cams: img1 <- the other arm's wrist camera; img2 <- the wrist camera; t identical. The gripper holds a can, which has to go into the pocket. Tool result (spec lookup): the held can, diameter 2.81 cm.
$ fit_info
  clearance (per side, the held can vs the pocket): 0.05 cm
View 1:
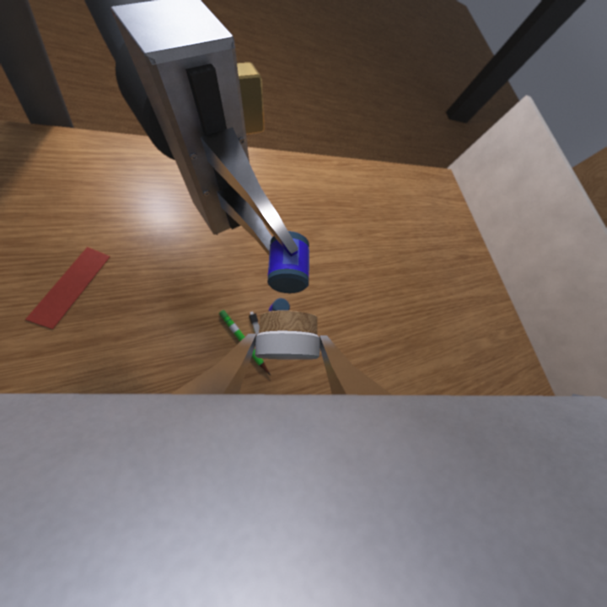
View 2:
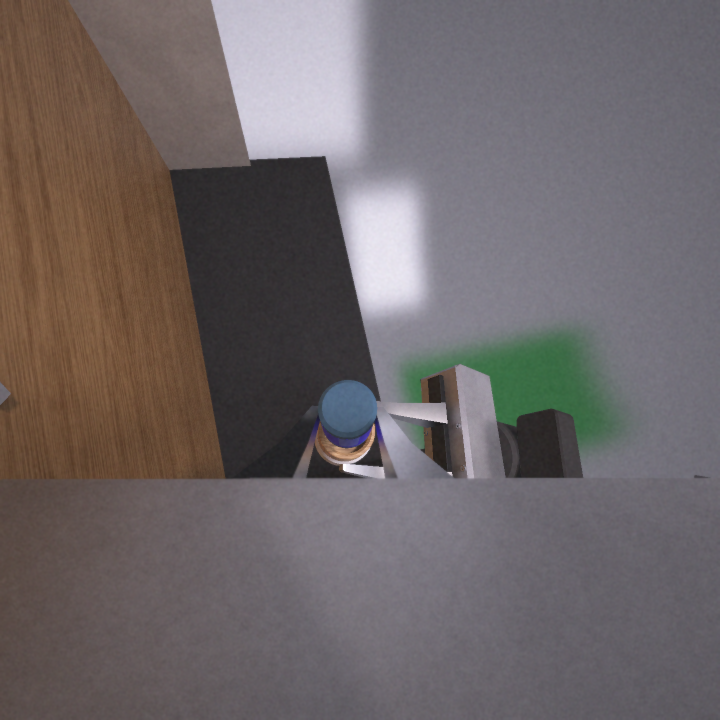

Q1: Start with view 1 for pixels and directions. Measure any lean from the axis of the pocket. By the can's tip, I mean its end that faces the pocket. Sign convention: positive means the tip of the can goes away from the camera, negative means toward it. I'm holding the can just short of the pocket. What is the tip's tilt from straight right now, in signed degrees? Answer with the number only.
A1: -8

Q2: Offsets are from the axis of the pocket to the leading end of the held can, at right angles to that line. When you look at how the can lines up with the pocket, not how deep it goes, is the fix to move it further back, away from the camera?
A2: No

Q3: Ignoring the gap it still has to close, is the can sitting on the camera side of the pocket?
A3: No
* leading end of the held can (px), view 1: (288, 286)
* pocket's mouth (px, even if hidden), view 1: (289, 317)
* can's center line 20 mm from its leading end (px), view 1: (289, 260)
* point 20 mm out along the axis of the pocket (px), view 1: (290, 287)
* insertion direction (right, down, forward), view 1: [-0.01, 0.97, -0.25]
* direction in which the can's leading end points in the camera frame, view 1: [0.01, 0.93, -0.37]
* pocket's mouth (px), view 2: (347, 429)
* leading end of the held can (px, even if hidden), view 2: (347, 423)
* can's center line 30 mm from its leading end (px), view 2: (347, 409)
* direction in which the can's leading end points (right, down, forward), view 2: [-0.08, 0.41, 0.91]
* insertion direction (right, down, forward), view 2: [-0.21, 0.40, 0.89]
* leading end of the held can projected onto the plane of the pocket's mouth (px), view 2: (342, 431)
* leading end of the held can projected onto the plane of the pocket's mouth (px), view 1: (286, 317)
